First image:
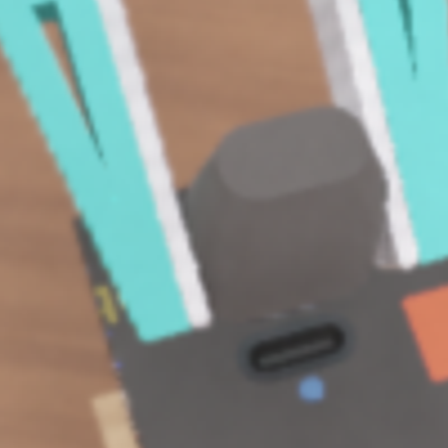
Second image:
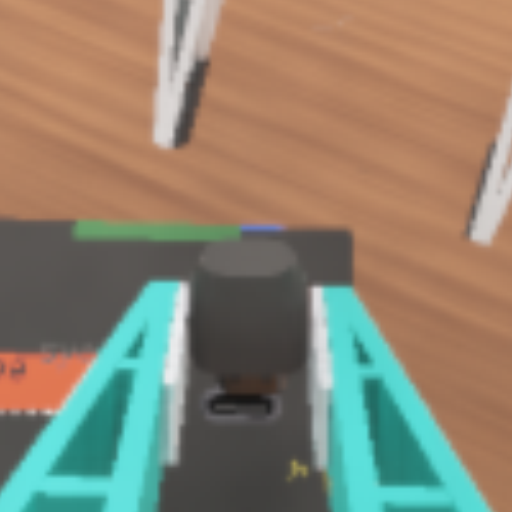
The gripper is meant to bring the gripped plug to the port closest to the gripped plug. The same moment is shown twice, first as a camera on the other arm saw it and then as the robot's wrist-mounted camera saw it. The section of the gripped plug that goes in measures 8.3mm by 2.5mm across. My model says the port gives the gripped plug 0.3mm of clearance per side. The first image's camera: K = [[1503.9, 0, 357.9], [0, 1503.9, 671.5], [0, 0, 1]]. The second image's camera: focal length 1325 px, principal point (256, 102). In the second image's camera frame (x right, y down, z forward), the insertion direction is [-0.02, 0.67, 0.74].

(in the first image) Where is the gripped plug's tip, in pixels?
(277, 303)
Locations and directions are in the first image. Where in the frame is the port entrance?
(296, 348)
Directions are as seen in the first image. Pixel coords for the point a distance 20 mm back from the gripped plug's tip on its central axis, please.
(290, 183)
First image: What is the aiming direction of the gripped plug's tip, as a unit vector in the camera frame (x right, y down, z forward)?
[-0.10, 0.18, 0.98]
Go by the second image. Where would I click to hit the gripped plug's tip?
(251, 387)
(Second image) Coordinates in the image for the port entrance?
(241, 405)
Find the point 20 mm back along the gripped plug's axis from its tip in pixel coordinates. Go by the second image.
(247, 282)
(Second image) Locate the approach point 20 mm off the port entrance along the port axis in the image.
(243, 322)
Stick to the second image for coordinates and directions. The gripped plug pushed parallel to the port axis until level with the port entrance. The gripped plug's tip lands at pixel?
(250, 412)
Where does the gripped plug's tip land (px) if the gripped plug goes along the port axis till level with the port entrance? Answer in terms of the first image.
(279, 342)
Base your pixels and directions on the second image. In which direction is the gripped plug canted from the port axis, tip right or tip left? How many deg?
Right, 2°
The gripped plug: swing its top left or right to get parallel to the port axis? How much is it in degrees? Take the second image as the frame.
Right, 2°
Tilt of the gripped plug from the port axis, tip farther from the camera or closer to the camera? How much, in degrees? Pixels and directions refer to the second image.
Closer, 7°
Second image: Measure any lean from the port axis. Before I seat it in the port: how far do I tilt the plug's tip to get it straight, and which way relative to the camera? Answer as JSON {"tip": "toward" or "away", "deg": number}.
{"tip": "away", "deg": 7}
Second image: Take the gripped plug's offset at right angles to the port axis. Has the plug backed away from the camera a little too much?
No
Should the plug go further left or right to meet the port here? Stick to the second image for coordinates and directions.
left
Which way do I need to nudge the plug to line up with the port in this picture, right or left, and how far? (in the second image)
Left, 1 mm
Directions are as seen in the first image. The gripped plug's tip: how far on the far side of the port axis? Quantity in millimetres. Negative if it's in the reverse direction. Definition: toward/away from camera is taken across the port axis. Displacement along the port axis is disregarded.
+1
